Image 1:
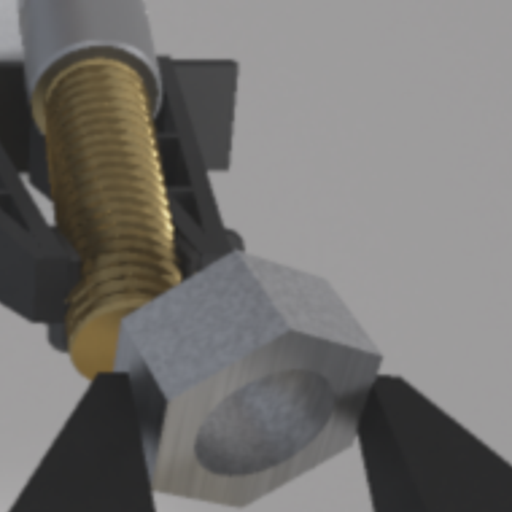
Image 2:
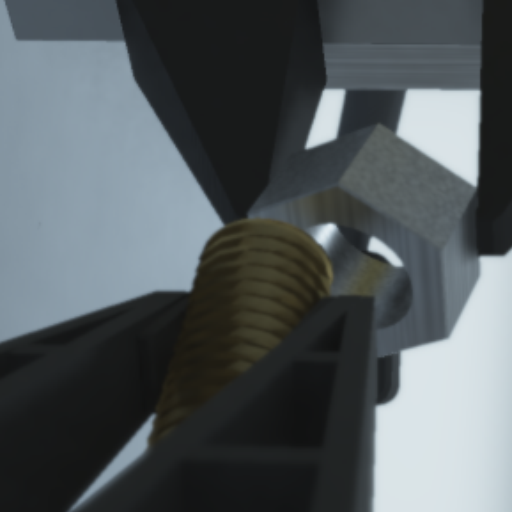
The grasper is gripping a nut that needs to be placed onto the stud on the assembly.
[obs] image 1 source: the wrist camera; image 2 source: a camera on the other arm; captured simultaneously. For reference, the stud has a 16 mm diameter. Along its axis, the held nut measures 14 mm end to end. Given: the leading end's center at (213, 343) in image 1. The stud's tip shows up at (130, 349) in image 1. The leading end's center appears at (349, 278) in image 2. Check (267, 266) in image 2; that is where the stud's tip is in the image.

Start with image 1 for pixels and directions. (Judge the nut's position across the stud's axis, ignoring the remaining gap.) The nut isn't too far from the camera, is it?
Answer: No, it isn't.
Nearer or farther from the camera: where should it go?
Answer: farther
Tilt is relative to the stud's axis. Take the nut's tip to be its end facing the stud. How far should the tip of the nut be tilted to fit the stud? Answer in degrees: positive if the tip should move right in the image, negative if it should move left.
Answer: +16°
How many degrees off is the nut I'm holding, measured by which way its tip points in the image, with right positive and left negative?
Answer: -16°
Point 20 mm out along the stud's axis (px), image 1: (148, 471)
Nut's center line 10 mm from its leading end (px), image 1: (250, 402)
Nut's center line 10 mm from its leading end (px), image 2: (378, 231)
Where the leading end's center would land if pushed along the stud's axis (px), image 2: (344, 308)
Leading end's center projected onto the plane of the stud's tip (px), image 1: (207, 310)
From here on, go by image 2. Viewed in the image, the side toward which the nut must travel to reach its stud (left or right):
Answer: Left
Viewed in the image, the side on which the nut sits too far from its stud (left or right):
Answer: Right
